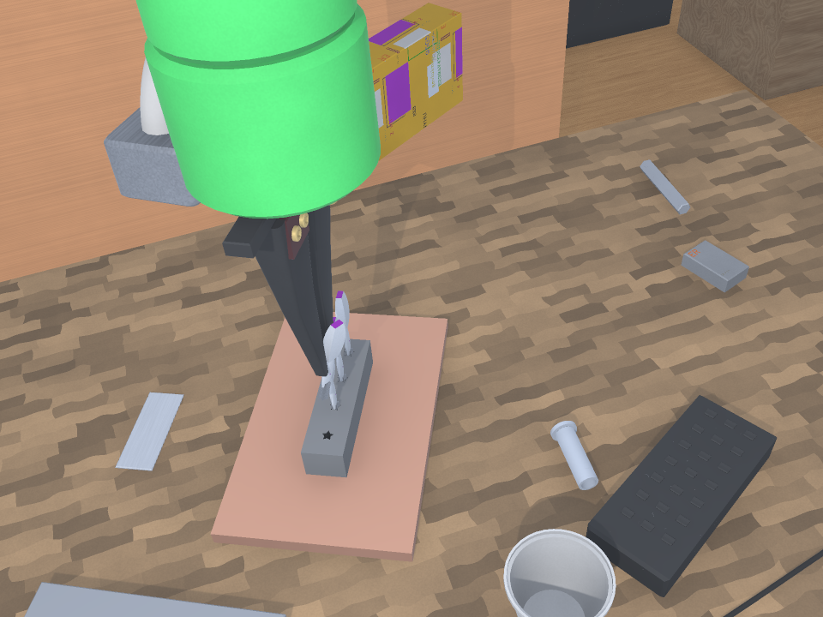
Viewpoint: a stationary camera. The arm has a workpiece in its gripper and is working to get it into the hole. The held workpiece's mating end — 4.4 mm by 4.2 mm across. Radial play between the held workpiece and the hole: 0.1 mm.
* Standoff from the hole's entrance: 22 mm
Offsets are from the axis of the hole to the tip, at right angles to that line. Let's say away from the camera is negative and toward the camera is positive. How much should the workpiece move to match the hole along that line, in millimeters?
+4 mm
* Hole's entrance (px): (327, 435)
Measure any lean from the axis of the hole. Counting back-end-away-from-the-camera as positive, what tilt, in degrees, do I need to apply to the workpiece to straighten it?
5 degrees
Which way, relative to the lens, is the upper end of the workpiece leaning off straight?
Toward the lens
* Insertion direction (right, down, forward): [0.05, 0.71, 0.70]
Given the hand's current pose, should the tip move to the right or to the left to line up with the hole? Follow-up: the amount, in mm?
1 mm left
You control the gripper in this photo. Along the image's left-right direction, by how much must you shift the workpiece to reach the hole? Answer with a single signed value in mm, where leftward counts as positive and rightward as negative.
+1 mm
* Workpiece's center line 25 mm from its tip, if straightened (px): (315, 360)
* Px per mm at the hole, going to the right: 2.2
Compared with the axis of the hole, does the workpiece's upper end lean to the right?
Yes
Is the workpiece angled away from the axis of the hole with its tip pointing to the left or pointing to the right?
Left
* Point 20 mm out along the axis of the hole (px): (322, 408)
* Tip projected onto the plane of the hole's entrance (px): (329, 427)
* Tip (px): (323, 397)
